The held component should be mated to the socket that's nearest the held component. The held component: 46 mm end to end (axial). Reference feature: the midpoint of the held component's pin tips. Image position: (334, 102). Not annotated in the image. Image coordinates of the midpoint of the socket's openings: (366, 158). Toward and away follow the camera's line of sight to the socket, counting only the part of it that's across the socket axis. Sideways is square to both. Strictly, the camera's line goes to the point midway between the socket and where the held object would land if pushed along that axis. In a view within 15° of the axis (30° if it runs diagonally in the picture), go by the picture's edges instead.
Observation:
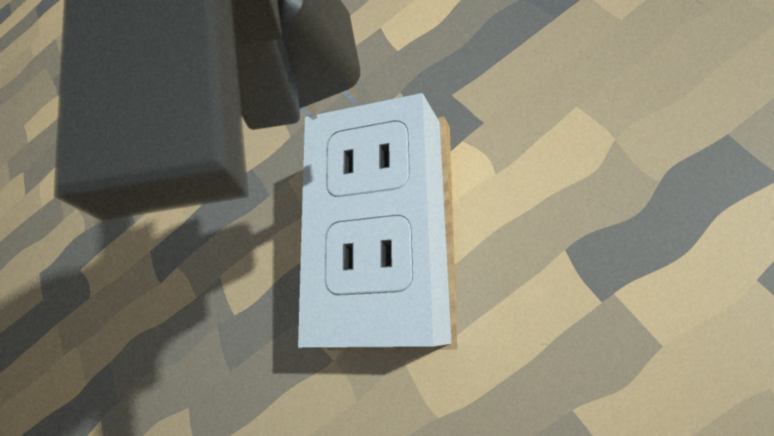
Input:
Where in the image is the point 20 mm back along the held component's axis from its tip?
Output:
(295, 63)
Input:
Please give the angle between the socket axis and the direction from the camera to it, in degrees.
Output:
31.2 degrees
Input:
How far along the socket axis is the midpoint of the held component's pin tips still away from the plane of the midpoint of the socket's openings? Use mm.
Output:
25.6 mm
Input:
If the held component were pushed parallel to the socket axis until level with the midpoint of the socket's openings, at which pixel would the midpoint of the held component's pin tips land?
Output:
(370, 137)
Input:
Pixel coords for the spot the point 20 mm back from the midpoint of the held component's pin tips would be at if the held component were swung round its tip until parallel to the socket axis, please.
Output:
(295, 63)
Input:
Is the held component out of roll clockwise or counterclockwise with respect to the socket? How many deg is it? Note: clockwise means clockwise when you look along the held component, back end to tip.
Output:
counterclockwise, 9.9 degrees
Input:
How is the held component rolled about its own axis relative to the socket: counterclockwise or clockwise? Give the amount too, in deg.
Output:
counterclockwise, 9.9 degrees
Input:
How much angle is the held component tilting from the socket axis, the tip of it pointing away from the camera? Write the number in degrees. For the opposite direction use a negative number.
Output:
0.0
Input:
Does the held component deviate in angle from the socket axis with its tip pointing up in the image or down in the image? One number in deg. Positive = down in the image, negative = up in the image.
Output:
0.0
